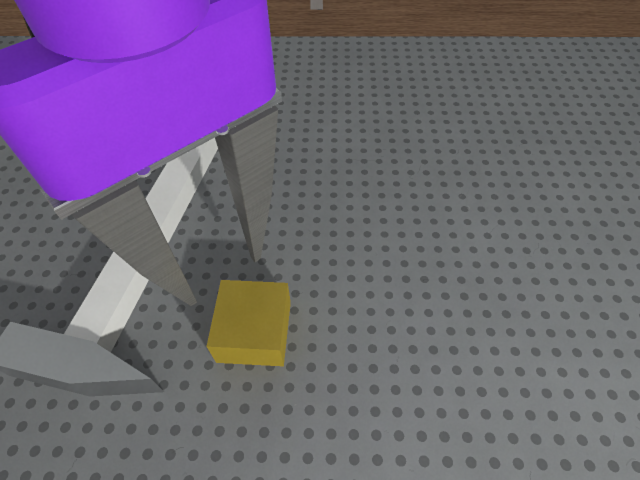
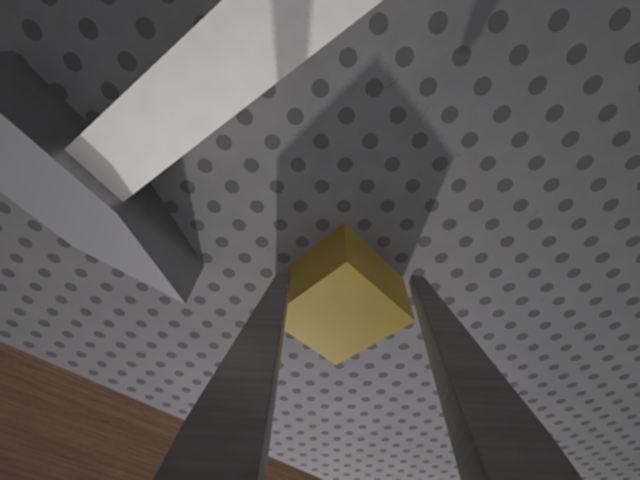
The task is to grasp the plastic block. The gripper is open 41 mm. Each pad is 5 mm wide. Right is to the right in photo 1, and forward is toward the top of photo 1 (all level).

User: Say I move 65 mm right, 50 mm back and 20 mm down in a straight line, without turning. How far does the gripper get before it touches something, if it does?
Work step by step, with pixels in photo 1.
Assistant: Path of the gripper's tip: (225, 279) to (335, 373)
Height above the table: 29 mm to 9 mm
After 15 mm, a finger hits the plastic block at (212, 321).
Answer: About 15 mm
